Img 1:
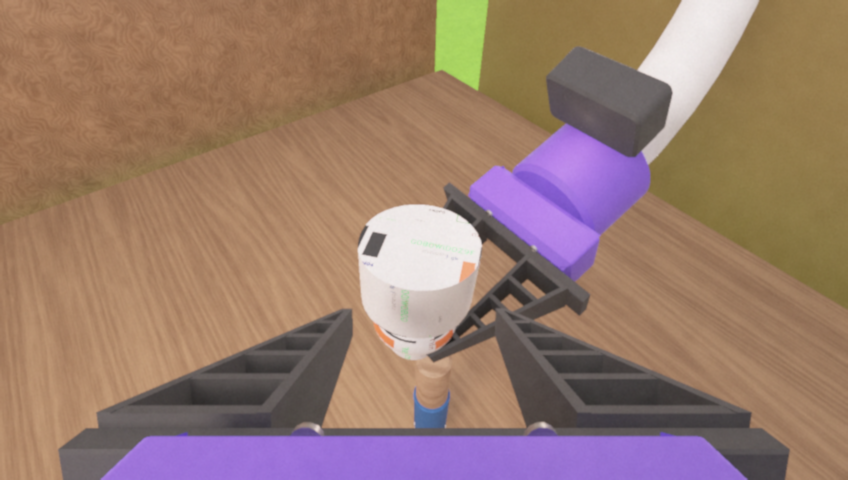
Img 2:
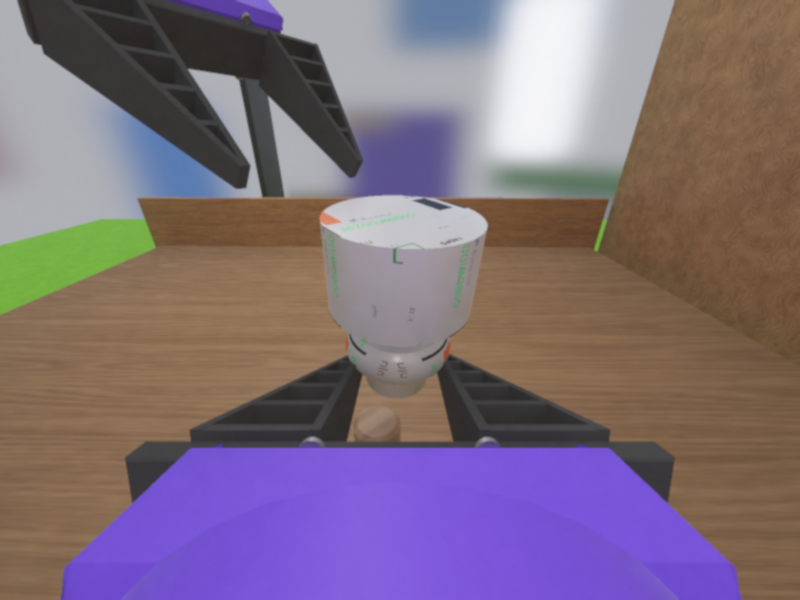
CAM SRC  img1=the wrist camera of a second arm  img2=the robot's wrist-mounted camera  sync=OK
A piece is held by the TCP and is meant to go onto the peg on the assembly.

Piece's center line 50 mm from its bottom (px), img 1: [417, 278]
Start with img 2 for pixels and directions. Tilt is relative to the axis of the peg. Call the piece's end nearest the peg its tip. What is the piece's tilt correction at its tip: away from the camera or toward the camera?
The tip needs 5° toward the camera.
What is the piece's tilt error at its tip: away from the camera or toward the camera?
The tip is off by 5° away from the camera.
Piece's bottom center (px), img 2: [396, 374]
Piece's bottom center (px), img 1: [413, 338]
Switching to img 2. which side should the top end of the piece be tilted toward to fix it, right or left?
left
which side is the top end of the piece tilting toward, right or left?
right
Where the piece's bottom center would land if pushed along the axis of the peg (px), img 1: [413, 354]
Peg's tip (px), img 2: [376, 420]
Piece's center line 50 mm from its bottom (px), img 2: [400, 278]
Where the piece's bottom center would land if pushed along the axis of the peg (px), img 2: [396, 407]
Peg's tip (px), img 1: [434, 358]
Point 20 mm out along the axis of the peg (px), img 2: [375, 387]
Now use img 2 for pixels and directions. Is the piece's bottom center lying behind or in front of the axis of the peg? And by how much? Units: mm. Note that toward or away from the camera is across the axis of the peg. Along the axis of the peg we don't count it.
Behind, 7.5 mm
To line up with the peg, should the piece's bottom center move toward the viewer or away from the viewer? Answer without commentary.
Toward
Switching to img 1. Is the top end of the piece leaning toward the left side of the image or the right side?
Right side
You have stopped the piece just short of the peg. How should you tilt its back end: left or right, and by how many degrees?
Left, 3°
